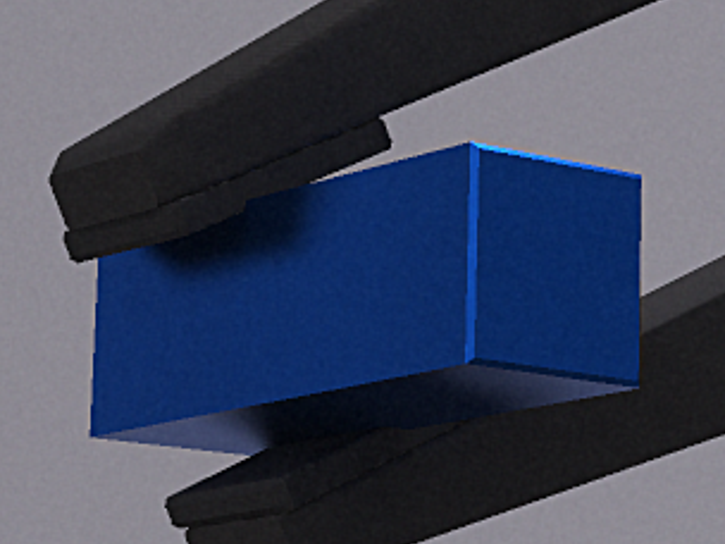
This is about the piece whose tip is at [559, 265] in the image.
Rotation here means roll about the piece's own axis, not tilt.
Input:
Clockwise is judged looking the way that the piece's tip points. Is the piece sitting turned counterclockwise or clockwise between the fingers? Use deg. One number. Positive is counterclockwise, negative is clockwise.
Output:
+27
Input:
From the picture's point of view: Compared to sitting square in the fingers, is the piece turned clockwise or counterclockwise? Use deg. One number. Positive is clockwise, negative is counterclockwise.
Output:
+27
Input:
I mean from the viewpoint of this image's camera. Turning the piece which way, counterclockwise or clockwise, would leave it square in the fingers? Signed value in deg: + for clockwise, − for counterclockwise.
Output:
-27
